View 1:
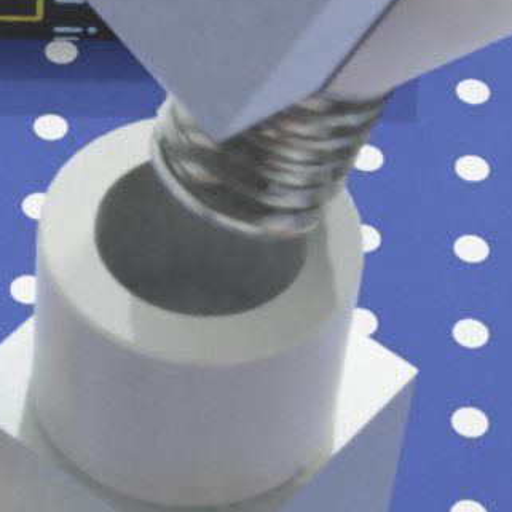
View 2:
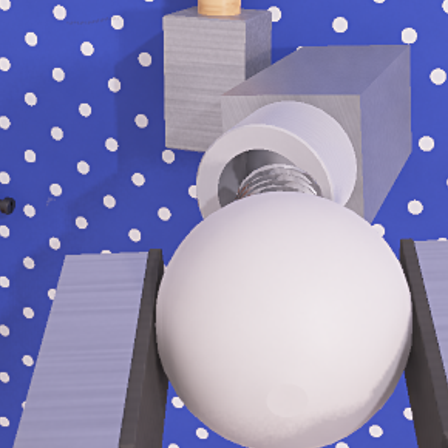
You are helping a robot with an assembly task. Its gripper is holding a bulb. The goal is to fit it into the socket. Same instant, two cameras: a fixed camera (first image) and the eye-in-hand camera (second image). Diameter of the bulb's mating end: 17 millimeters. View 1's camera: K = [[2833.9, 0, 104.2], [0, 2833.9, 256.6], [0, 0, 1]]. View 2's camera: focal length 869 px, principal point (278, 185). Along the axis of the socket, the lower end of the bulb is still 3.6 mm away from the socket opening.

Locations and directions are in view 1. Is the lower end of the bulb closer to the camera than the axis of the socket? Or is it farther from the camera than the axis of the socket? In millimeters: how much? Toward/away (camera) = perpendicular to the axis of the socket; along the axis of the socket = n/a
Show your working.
View 1: leading end at (237, 176), socket at (201, 232)
View 2: leading end at (279, 202), socket at (262, 195)
Let g be the gap along the axis, d the offset away from view 1's camera, and s the offset to the right in view 1
s ≈ 2.5 mm
In view 1 it looks 5.1 mm out along the axis: 0.65 g + 0.76 d - 0.01 s = 5.1
In view 2 it looks -1.2 mm out along the axis: 0.44 g - 0.88 d + 0.17 s = -1.2
Solving: g = 3.6 mm, d = 3.7 mm
Final answer: Farther, 3.7 mm
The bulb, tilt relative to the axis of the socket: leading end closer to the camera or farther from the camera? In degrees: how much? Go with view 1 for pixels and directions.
Closer, 10°
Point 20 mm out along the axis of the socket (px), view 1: (219, 69)
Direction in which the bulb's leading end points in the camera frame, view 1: [-0.33, 0.71, 0.62]
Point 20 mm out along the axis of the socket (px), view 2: (227, 232)
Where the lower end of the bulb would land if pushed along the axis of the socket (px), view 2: (284, 196)
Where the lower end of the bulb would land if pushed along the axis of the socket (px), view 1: (234, 204)
